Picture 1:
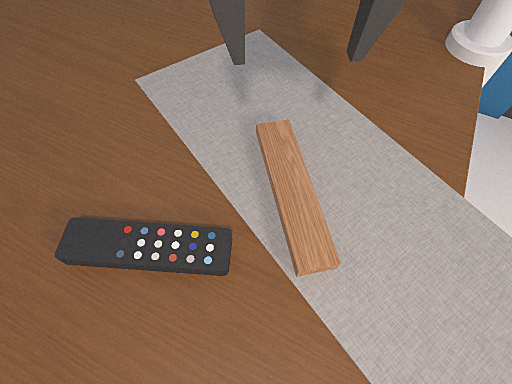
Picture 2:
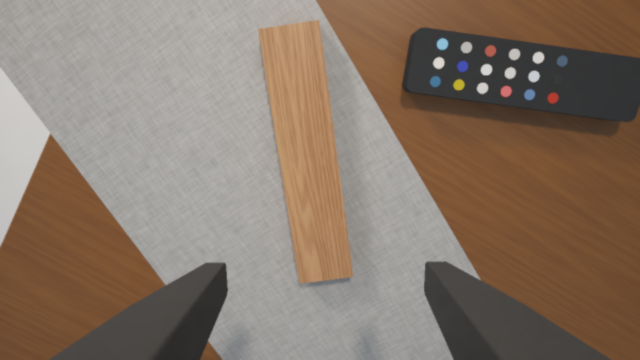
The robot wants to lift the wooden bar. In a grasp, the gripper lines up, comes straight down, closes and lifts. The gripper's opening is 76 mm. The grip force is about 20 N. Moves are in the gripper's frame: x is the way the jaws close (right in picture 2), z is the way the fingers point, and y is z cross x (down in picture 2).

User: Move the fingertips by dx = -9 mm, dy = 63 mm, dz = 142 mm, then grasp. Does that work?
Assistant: Yes

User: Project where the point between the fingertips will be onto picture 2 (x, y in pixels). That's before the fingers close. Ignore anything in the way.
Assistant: (313, 271)

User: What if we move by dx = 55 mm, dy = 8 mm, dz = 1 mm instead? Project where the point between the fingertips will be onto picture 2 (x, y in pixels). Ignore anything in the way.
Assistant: (466, 294)
